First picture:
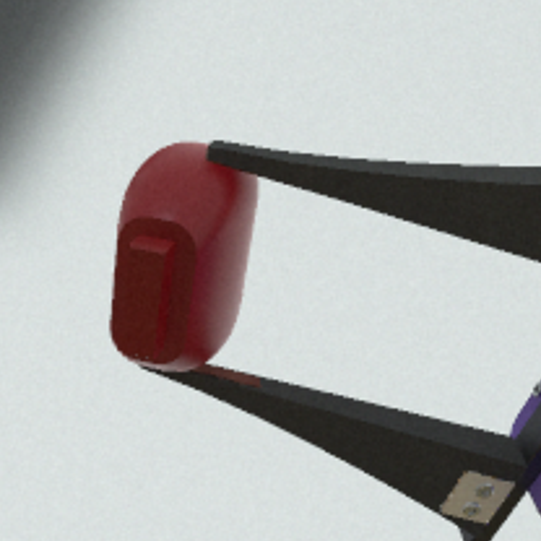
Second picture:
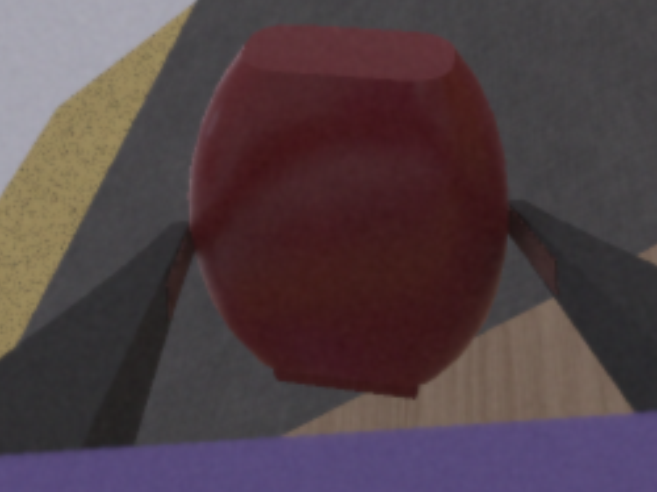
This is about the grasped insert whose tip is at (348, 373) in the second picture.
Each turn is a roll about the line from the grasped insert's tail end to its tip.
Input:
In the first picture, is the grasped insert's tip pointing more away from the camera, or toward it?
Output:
toward
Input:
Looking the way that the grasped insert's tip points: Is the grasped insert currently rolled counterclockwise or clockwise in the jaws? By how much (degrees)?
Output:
13° clockwise
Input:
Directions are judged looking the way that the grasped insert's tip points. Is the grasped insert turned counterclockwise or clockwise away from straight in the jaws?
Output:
clockwise
